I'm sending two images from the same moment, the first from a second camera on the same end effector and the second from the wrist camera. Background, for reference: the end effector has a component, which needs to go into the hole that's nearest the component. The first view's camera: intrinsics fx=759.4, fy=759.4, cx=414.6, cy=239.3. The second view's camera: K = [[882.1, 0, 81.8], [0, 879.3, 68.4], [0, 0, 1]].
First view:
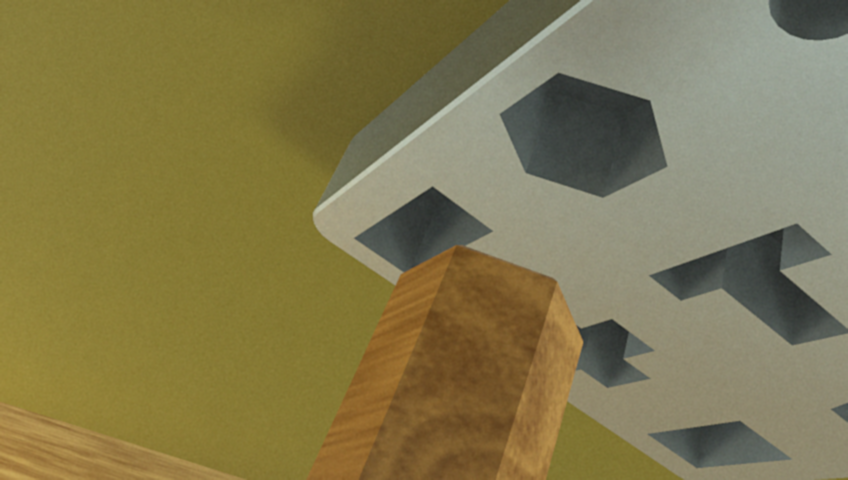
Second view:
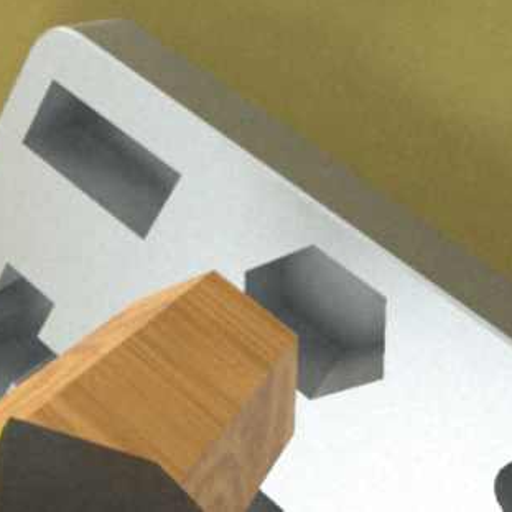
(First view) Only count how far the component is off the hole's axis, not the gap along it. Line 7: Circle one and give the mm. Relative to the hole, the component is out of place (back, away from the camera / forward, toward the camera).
Back, away from the camera, 5 mm

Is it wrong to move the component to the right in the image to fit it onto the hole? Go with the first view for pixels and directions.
No

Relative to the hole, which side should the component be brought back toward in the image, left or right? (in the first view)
Right

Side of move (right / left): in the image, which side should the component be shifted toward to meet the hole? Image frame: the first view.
Right
